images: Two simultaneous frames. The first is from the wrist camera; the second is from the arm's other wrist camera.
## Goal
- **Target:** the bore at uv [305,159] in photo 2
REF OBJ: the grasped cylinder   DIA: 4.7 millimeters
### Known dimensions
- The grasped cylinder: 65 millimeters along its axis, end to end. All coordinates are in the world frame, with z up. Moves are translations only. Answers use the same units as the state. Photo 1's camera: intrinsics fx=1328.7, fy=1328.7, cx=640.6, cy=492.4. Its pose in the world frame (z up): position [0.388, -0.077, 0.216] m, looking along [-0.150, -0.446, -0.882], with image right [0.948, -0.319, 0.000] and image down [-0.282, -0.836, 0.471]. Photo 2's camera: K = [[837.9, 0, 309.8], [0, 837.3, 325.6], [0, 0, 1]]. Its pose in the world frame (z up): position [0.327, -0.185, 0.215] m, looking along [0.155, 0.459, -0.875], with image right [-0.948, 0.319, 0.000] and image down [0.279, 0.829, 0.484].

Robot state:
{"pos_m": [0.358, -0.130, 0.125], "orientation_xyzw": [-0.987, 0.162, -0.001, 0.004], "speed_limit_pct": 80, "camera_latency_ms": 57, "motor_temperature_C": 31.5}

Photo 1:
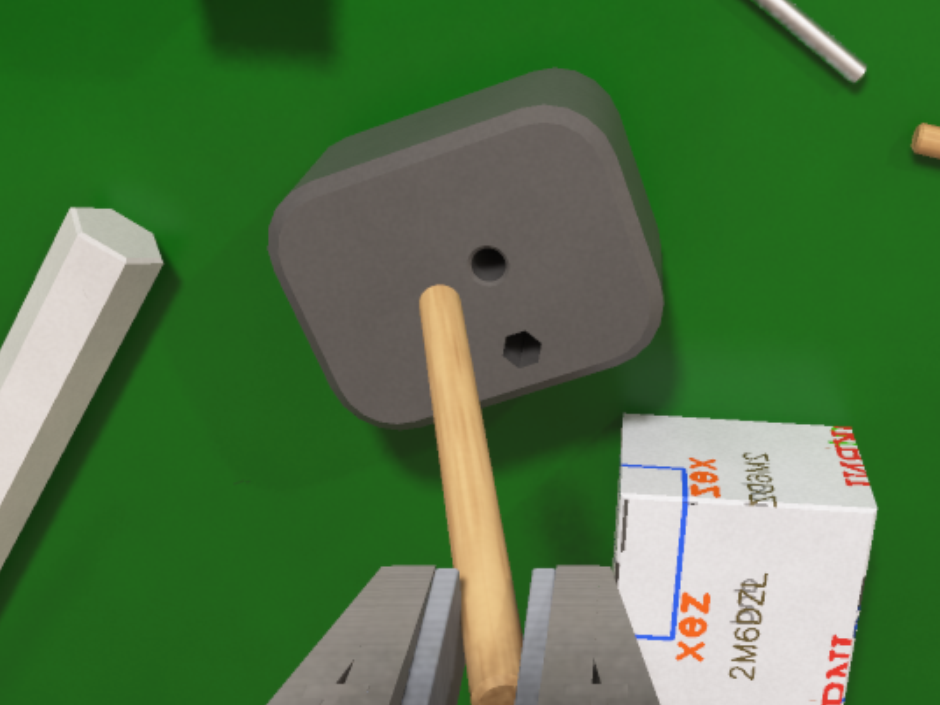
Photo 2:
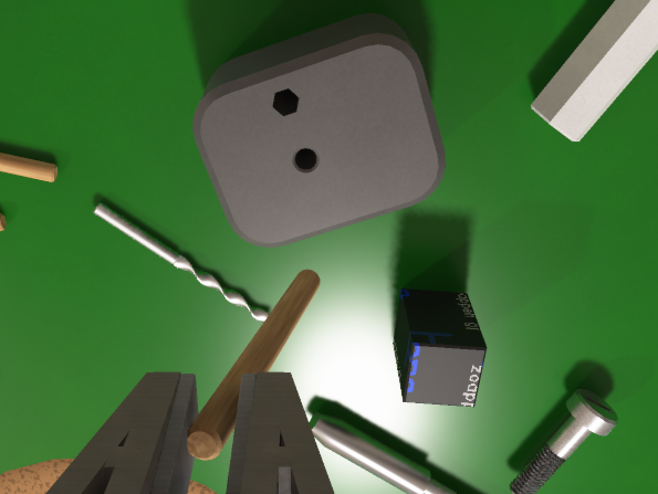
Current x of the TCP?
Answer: 0.358
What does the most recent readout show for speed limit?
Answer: 80%
